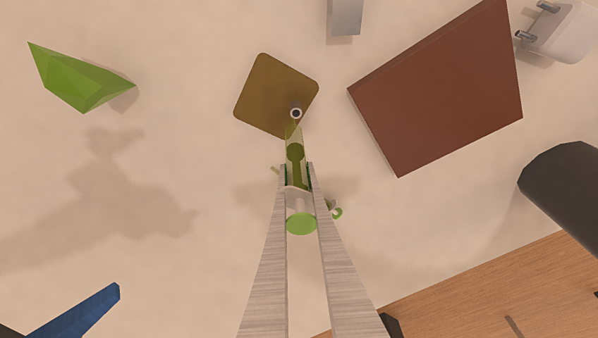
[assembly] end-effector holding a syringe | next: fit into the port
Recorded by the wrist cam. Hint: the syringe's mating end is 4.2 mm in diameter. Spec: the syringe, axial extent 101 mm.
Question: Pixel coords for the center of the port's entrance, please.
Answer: (296, 113)

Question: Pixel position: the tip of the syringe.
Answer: (292, 118)

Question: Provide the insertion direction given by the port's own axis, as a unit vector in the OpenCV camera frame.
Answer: [-0.03, -0.59, 0.81]

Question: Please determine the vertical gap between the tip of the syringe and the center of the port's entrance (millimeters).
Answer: 12 mm

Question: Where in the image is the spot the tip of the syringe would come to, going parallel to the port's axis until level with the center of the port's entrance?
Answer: (291, 112)

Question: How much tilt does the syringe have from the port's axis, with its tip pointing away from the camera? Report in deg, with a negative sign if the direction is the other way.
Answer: -3

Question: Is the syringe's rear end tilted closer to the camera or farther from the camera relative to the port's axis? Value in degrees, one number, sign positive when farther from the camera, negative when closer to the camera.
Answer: +3
